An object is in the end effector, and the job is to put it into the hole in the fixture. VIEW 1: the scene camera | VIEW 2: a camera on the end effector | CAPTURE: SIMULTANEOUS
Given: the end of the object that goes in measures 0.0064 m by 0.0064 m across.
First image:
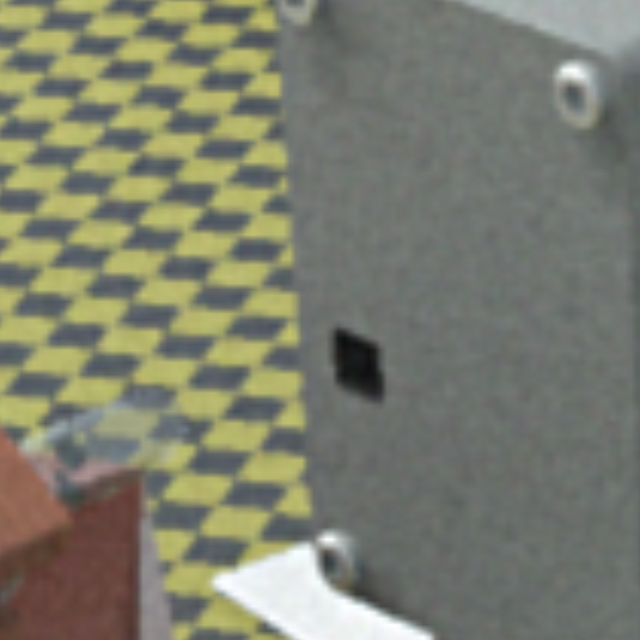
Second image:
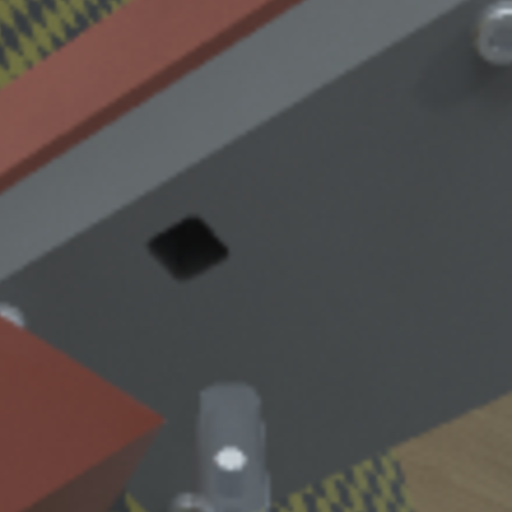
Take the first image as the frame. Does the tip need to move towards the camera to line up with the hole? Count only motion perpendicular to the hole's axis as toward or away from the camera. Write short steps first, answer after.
The first image: tip at (177, 416), hole at (357, 366)
The second image: tip at (229, 394), hole at (187, 249)
Let g be the gap along the axis, d the offset away from the first image's camera, and s the offset downward in the first image
s ≈ -3.7 mm
In the first image it looks 20.4 mm out along the axis: 0.79 g + 0.61 d = 20.4
In the second image it looks 4.7 mm across the axis (right is positive): -0.94 d - 0.34 s = 4.7
Solving: g = 28.7 mm, d = -3.7 mm
Answer: no

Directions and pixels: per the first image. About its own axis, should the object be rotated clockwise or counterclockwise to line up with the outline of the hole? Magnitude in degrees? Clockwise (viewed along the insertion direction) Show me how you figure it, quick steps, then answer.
Across its tip, its midline runs from (168, 405) to (186, 427)
Matched to the hole, that would run from (167, 412) to (187, 420)
So it's rolled about 34° clockwise
Answer: 34° counterclockwise
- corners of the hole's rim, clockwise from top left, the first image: (333, 328), (378, 346), (382, 404), (337, 385)
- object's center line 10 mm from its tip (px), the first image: (111, 448)
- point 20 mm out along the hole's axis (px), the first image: (231, 427)
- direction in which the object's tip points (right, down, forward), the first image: [0.65, -0.43, 0.63]
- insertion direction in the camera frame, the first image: [0.65, -0.43, 0.63]
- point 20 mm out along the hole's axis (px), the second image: (186, 357)
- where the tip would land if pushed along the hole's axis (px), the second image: (227, 235)
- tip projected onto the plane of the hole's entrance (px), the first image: (361, 328)
